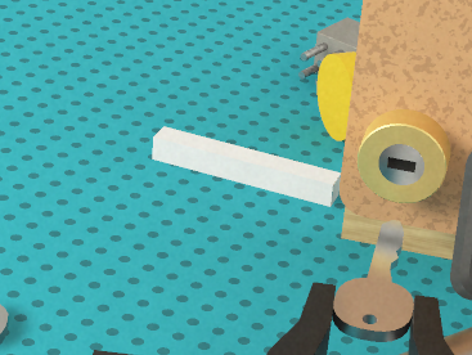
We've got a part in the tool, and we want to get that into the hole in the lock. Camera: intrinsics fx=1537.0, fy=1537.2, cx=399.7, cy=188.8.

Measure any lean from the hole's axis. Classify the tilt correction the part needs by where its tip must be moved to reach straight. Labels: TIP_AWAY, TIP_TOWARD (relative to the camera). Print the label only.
TIP_AWAY
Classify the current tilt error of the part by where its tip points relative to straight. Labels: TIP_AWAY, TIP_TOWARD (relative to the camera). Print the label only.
TIP_TOWARD
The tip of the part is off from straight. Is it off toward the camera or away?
toward
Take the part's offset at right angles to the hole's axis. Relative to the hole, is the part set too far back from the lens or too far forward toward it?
Too far back from the lens, 15.7 mm.
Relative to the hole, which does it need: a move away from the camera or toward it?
toward
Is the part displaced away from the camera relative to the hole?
Yes
